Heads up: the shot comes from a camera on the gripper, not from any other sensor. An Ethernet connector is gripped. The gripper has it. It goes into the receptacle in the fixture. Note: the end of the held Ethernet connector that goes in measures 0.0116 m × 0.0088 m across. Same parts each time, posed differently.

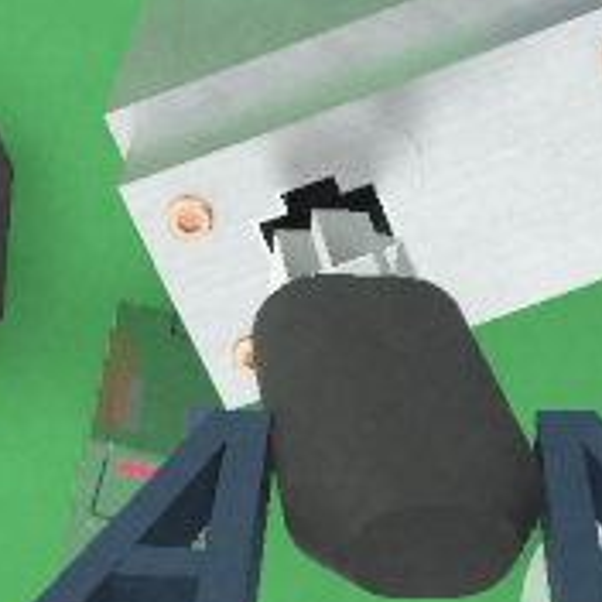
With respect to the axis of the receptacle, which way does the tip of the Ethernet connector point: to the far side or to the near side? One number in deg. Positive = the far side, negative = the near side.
2.6
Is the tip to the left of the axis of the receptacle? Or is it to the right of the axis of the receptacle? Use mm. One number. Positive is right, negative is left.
0.4
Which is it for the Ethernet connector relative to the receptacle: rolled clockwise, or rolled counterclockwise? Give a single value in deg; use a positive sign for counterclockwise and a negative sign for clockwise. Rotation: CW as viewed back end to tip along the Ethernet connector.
-27.7
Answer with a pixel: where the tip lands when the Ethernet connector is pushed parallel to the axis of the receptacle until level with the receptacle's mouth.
[330, 215]
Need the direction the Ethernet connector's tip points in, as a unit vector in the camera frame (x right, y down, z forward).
[-0.18, -0.22, 0.96]

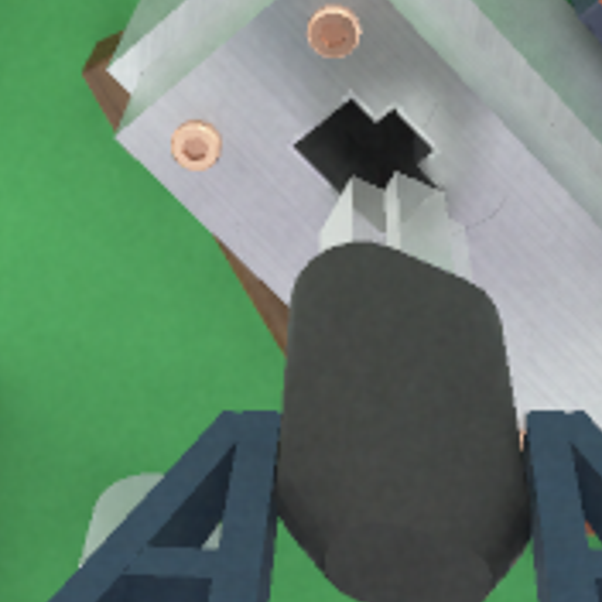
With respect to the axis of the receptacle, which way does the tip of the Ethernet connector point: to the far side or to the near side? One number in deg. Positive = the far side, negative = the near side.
-1.0
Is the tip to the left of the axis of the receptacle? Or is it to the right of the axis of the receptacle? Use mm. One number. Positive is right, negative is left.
2.4
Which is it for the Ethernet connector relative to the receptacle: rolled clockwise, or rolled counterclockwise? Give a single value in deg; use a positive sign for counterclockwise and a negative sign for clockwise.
21.4
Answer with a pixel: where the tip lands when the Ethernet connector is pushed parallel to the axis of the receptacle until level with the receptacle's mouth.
[392, 213]
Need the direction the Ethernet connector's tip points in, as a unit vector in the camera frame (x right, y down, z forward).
[-0.03, -0.33, 0.94]

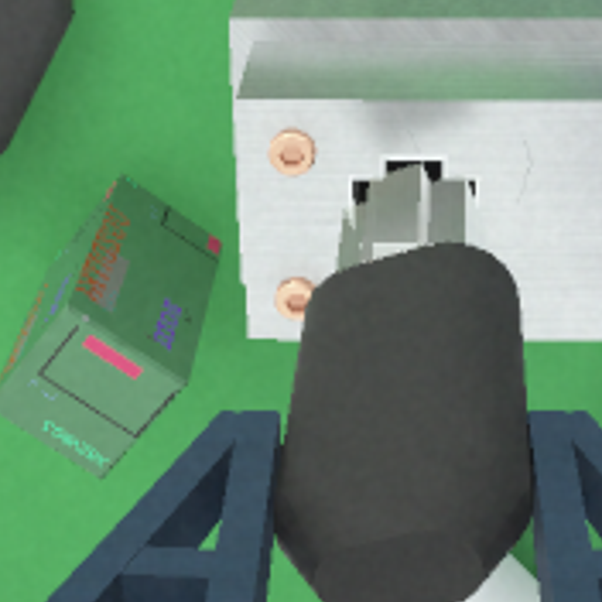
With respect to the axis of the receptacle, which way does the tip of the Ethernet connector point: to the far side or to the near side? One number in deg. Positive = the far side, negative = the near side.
-2.4
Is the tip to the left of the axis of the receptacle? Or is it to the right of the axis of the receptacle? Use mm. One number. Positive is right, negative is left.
0.2
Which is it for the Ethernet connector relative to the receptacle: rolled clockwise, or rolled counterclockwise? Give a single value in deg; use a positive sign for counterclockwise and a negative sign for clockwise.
19.9
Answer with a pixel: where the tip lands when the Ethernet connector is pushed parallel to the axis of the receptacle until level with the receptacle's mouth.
[416, 158]
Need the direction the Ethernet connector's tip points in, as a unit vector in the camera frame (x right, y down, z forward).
[0.03, -0.36, 0.93]

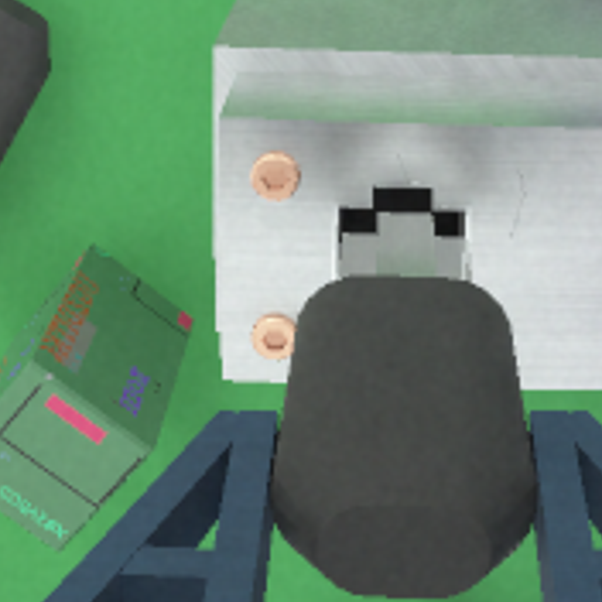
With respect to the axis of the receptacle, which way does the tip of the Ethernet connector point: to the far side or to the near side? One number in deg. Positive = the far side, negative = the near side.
0.0
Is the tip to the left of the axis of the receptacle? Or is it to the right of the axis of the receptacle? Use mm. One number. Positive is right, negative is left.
0.2
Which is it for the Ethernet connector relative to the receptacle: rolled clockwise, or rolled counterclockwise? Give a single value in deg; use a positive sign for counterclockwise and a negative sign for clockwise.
-0.5
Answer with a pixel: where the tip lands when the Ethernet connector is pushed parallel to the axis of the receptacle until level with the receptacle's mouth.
[403, 244]
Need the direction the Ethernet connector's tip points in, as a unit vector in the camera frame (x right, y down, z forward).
[0.00, -0.21, 0.98]

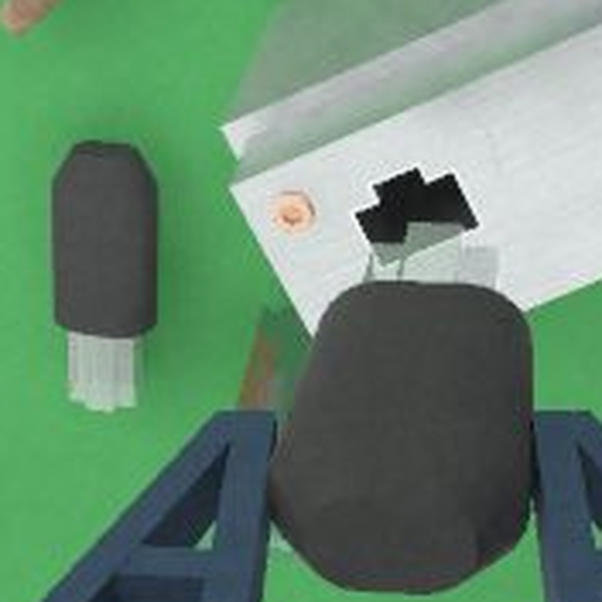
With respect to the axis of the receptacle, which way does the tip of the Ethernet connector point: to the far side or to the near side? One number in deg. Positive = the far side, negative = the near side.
3.9
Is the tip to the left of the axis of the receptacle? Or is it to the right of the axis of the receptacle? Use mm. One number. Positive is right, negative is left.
2.2
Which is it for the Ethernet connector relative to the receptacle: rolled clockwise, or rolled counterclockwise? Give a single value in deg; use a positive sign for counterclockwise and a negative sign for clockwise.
-25.5
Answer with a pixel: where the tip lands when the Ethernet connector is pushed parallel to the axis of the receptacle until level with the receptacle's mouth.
[439, 168]
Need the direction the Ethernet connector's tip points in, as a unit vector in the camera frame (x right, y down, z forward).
[0.08, -0.18, 0.98]

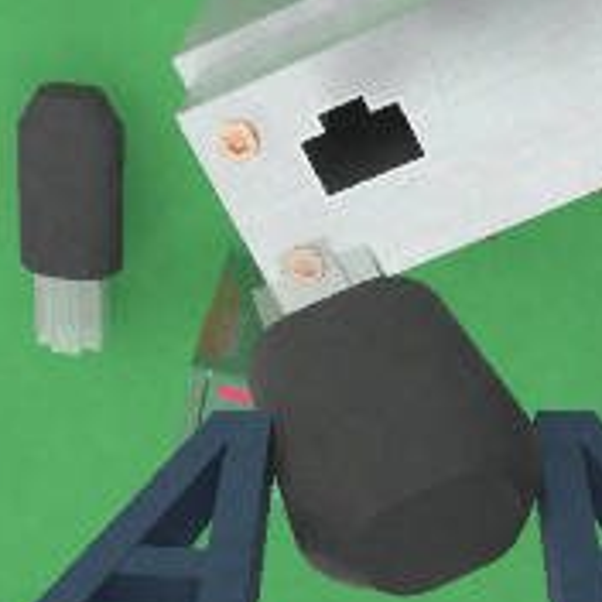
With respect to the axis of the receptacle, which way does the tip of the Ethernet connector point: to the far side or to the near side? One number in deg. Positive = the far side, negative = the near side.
10.9
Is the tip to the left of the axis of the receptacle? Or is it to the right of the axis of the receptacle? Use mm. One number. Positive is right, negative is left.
-1.4
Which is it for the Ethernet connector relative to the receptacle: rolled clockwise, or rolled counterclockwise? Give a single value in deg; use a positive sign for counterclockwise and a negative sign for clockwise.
-4.9
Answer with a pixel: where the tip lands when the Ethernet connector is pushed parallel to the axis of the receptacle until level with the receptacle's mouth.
[346, 168]
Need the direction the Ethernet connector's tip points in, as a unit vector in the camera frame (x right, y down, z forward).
[-0.22, -0.13, 0.97]

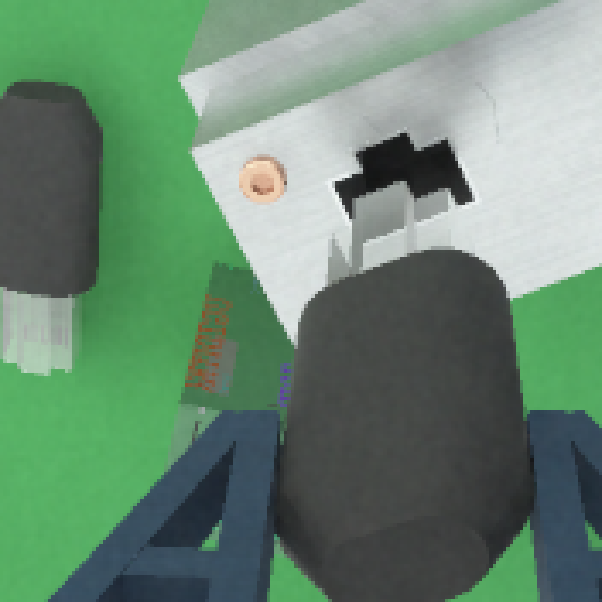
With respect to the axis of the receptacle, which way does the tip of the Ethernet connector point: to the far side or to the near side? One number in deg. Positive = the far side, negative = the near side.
0.0
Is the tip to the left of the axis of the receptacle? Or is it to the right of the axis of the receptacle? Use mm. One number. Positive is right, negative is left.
-0.1
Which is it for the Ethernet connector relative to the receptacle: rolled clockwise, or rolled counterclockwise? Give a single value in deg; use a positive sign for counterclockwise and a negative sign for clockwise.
0.0
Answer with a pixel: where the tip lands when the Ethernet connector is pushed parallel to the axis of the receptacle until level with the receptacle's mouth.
[403, 190]
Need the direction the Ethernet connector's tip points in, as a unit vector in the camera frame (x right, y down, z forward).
[0.00, -0.30, 0.95]

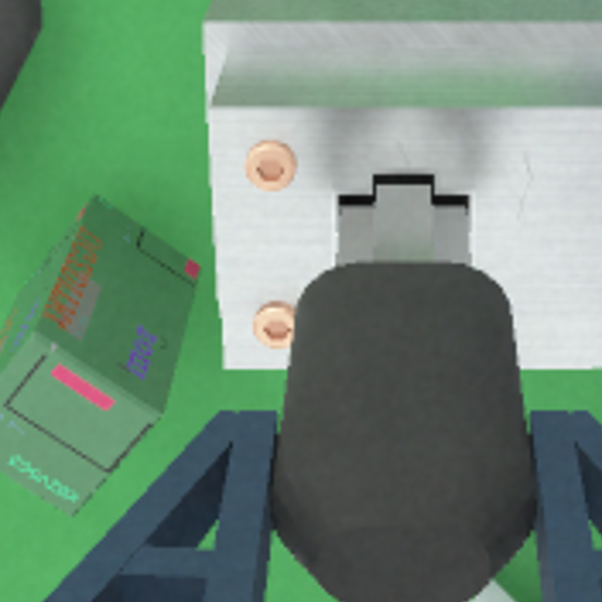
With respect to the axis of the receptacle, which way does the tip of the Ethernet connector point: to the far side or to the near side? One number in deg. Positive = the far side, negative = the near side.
0.0
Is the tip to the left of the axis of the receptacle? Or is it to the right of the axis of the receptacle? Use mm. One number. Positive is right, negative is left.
0.0
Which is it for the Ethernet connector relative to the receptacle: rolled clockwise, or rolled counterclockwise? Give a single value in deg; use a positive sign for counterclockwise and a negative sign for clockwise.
0.0
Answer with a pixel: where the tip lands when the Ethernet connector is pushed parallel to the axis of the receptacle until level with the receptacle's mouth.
[403, 229]
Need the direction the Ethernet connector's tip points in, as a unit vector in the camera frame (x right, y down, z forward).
[0.00, -0.30, 0.95]
